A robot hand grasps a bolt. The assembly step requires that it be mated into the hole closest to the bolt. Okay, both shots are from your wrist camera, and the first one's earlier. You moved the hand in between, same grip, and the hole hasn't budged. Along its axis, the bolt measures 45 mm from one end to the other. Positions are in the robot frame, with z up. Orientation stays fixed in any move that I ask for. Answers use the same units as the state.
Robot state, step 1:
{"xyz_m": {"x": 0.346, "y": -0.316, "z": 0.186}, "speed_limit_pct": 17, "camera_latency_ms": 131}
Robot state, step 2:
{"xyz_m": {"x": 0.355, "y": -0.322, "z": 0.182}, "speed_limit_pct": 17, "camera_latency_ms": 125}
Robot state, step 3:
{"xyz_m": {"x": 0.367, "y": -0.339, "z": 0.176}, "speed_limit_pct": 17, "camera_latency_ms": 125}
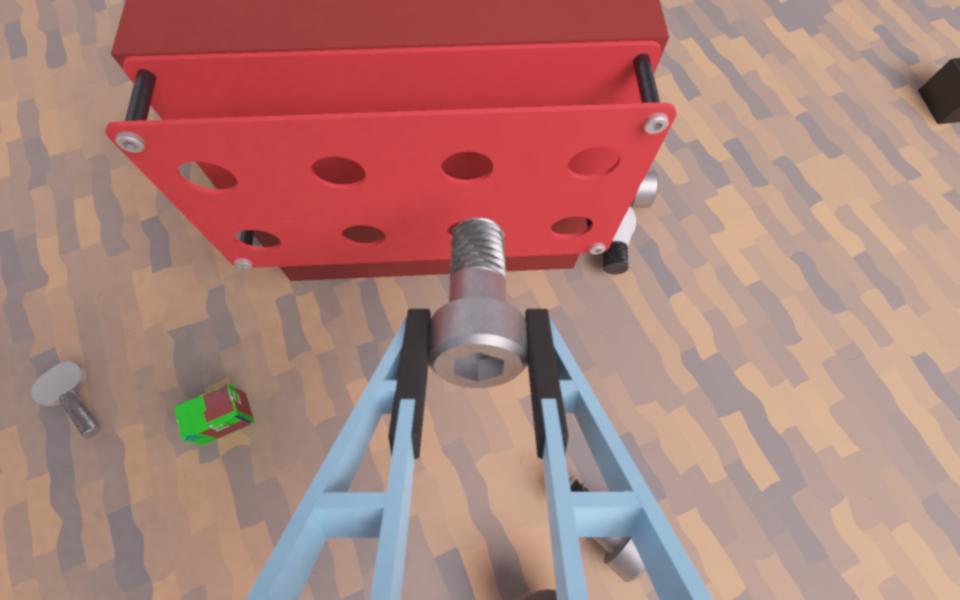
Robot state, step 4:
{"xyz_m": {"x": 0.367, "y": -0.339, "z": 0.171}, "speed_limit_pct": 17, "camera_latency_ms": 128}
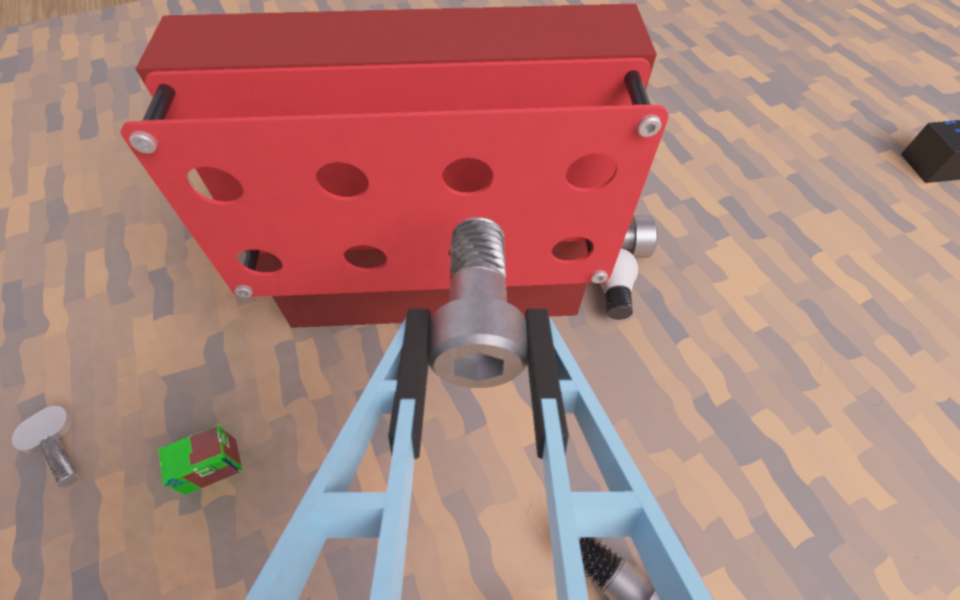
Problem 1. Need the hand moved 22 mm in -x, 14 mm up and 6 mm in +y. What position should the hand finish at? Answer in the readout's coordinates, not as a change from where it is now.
{"x": 0.345, "y": -0.333, "z": 0.185}
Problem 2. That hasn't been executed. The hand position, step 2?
{"x": 0.355, "y": -0.322, "z": 0.182}
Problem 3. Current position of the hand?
{"x": 0.367, "y": -0.339, "z": 0.171}
